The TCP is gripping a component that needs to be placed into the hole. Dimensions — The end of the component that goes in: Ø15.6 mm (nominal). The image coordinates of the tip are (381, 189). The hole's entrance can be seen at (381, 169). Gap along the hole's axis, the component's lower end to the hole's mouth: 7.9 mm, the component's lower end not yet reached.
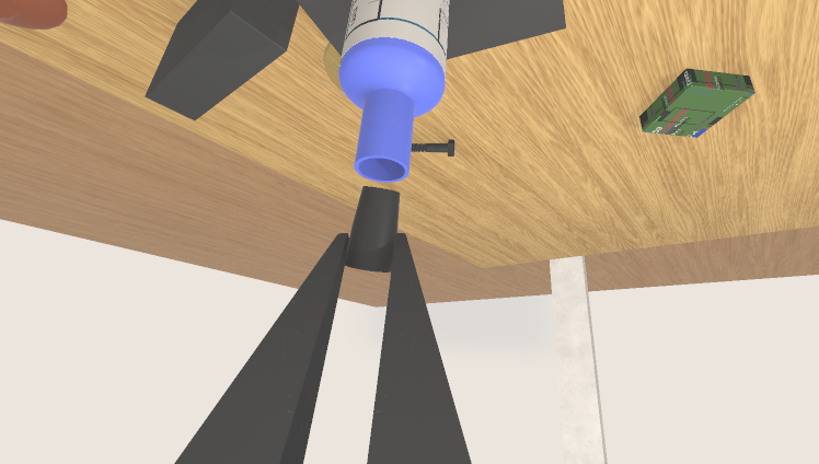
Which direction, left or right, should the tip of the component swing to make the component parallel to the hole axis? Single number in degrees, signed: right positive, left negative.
-2.7
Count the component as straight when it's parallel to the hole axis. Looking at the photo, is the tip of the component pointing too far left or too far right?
It's pointing too far right.
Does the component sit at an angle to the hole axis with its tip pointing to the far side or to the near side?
near side
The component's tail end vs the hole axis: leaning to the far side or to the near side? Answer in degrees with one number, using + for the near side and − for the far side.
-21.1
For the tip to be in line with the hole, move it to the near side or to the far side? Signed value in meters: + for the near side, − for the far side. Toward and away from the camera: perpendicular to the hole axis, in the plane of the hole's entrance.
-0.0004
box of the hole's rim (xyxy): [358, 157, 405, 180]
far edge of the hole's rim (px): (380, 180)
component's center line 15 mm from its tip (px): (374, 232)
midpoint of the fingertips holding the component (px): (372, 237)
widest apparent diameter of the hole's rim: 47 px
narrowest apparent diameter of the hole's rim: 22 px
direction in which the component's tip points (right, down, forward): [0.16, -0.99, 0.06]
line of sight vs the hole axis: 61.8°
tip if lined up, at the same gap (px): (379, 189)
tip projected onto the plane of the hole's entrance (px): (383, 169)
